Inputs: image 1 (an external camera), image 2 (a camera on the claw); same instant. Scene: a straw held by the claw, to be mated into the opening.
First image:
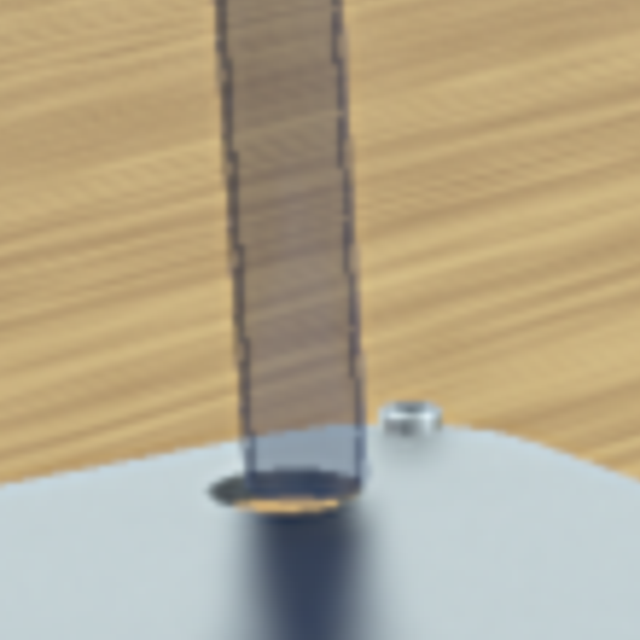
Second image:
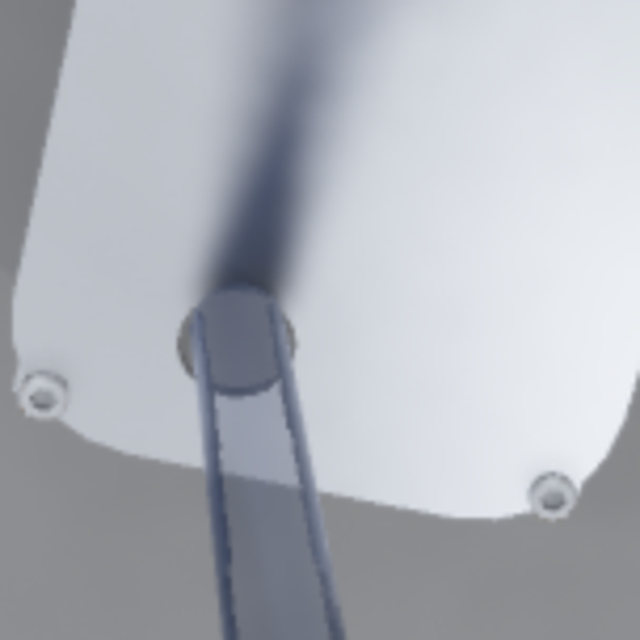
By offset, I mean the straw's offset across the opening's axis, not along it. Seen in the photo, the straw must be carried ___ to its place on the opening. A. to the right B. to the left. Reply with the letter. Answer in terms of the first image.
B
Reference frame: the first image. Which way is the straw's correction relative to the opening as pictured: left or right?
Left
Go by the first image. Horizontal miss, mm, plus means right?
2 mm
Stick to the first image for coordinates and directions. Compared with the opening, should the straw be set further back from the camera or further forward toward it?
Further back
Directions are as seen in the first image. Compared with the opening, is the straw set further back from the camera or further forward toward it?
Further forward
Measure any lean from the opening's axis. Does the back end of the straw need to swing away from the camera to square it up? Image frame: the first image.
Yes
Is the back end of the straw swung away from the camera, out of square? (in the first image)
No
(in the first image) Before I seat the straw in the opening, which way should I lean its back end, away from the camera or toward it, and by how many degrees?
Away from the camera, by 6 degrees.
